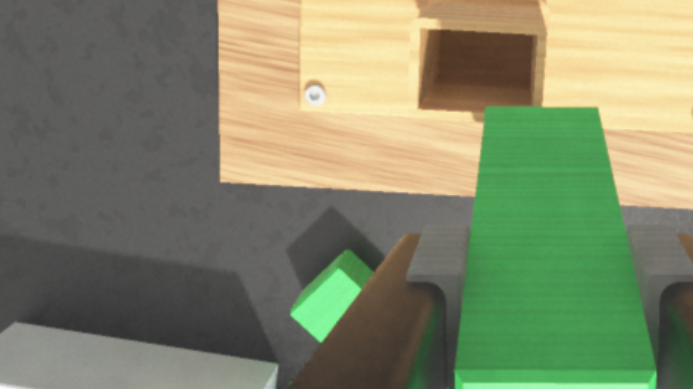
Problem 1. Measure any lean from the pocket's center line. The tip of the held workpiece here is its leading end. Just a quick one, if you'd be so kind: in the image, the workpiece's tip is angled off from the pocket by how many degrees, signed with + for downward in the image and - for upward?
-11°

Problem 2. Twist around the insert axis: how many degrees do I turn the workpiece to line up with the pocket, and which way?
3°, clockwise

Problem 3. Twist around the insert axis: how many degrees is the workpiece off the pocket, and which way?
3°, counterclockwise

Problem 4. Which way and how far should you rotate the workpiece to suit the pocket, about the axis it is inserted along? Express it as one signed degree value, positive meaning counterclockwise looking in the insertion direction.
-3°

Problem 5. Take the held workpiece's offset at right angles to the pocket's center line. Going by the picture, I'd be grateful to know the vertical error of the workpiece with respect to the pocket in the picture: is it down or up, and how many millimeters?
Down, 12.7 mm

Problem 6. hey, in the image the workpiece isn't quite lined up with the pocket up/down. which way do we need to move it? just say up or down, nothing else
up

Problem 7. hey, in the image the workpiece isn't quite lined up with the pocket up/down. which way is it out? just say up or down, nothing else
down

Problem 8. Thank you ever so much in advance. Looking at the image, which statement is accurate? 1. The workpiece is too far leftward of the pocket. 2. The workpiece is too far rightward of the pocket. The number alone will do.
2
